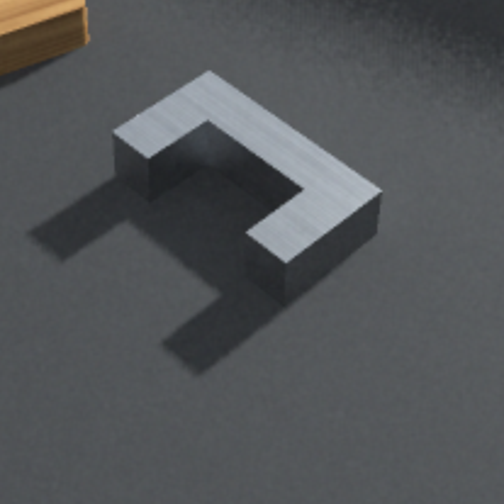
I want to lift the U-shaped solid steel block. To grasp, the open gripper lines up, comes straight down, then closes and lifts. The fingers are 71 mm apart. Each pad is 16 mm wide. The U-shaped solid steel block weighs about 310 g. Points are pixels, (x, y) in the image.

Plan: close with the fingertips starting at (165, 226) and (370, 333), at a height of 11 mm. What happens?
It's held firmly, and lifts cleanly.
